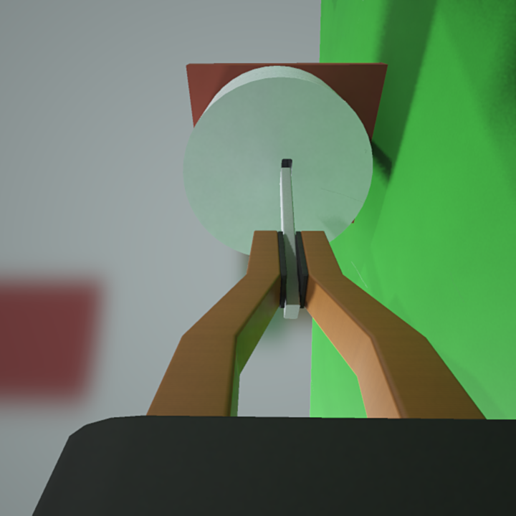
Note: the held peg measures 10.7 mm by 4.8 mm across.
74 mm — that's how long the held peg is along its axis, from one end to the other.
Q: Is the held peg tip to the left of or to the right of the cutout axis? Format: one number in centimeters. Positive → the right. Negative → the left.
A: -0.12
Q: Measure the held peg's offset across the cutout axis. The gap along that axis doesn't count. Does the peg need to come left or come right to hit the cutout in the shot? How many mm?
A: Right, 1.2 mm
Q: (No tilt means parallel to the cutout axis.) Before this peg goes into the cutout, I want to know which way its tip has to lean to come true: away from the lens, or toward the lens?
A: Away from the lens
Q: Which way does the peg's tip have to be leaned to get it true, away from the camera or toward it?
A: Away
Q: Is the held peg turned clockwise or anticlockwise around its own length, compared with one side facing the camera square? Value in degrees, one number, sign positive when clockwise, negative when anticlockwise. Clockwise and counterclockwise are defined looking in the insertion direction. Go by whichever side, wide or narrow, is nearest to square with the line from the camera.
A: 6
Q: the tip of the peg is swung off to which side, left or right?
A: right
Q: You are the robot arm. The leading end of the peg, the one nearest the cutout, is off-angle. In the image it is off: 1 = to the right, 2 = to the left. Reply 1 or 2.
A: 1
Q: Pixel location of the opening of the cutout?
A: (286, 169)
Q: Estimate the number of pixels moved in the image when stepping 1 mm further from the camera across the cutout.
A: 1.8
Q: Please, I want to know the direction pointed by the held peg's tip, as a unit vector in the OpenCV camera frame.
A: [0.02, -0.80, 0.60]
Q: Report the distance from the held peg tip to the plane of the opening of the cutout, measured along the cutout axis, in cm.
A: 0.90 cm
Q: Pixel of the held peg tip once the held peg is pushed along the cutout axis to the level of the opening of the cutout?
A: (284, 169)
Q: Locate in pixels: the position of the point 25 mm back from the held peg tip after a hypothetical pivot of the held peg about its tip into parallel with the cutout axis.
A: (288, 199)
